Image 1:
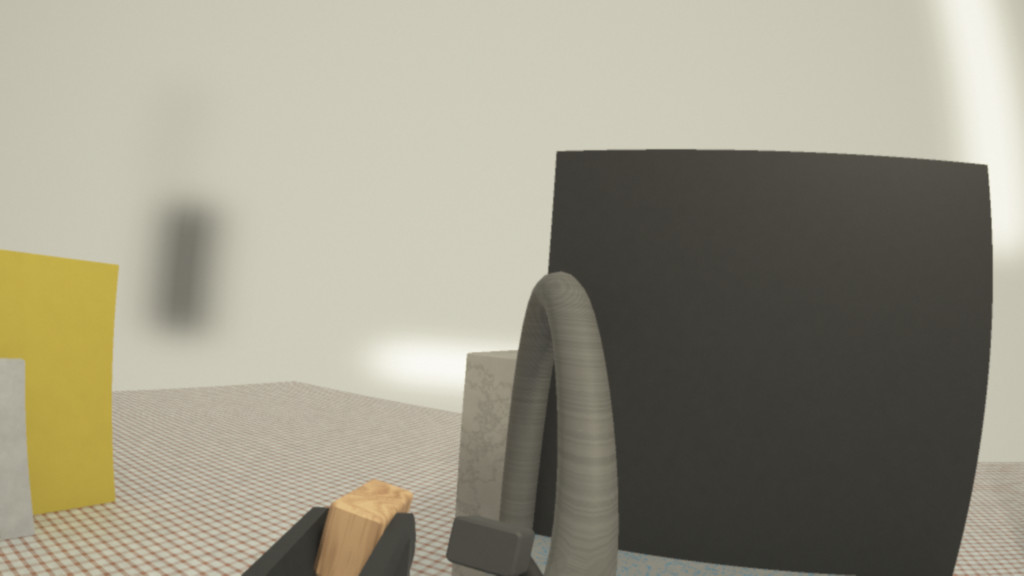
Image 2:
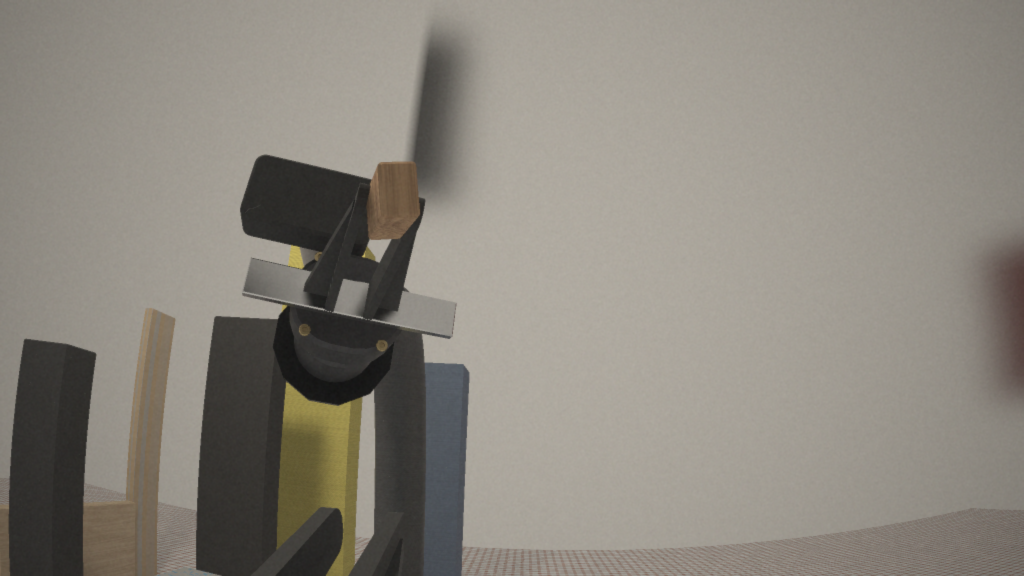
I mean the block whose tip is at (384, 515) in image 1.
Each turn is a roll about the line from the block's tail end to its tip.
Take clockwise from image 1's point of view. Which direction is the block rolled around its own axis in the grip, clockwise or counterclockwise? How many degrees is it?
clockwise, 17°
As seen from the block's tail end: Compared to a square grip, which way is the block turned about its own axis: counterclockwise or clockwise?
clockwise
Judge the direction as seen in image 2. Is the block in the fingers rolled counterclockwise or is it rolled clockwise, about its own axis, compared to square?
counterclockwise
